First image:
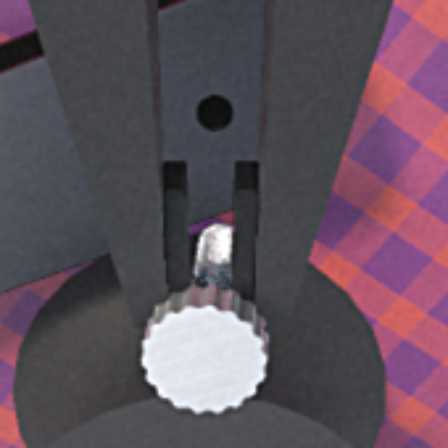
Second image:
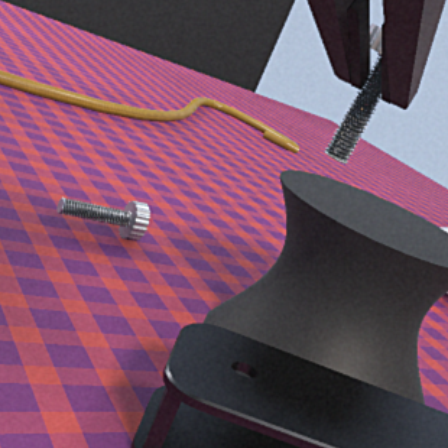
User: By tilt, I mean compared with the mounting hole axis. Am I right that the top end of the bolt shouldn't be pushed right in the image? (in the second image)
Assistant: Yes
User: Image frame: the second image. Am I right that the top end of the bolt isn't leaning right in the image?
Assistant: No
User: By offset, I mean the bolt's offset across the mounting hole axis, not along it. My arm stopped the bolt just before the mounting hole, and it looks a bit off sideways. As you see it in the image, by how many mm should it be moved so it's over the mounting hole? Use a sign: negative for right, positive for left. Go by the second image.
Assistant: -0.7 mm
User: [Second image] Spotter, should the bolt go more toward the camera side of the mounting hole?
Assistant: No
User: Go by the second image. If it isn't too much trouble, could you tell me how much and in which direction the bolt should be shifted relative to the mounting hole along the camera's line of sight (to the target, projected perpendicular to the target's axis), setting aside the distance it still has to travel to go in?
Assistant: 1.6 mm away from the camera
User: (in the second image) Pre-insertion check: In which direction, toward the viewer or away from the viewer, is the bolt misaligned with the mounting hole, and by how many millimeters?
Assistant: Toward the viewer, 1.6 mm
